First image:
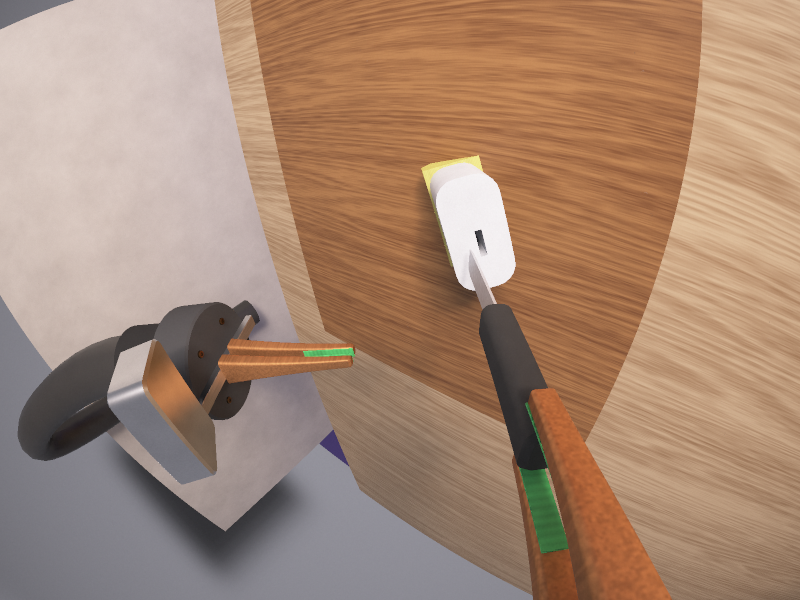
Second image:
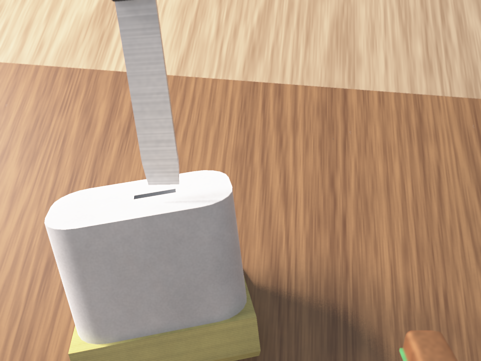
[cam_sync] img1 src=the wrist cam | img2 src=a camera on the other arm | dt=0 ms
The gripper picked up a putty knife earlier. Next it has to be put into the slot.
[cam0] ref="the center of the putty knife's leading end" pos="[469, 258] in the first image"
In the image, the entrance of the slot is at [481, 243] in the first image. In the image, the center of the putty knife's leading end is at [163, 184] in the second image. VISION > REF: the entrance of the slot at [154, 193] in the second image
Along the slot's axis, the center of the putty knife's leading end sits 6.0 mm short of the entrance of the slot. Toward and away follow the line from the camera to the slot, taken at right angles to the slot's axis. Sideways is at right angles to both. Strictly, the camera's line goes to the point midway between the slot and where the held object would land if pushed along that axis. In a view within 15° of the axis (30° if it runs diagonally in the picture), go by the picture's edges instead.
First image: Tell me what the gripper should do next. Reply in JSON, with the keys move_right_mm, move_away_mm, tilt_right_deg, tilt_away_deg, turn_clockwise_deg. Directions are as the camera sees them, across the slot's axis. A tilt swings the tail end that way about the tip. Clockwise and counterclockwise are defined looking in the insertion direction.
{"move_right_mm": 8.9, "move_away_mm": -2.3, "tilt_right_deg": 0, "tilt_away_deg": -2, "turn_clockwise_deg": -18}

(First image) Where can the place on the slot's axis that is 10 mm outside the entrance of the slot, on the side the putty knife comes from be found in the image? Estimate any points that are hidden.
[485, 250]

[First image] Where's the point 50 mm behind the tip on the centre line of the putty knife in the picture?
[490, 311]

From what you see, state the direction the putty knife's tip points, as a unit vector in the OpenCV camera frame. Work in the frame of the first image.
[-0.01, -0.49, 0.87]

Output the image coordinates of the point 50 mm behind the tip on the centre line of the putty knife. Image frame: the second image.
[138, 21]

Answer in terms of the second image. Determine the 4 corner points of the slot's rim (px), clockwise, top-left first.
[133, 195], [175, 188], [176, 192], [133, 199]

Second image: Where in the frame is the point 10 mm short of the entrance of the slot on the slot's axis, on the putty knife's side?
[149, 166]

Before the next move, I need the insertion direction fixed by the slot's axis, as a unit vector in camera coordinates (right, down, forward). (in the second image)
[0.11, 0.92, 0.38]

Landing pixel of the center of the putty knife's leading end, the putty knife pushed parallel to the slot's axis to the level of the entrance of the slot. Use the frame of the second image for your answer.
[167, 201]

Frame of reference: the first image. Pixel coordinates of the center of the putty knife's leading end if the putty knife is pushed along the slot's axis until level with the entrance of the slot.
[467, 254]
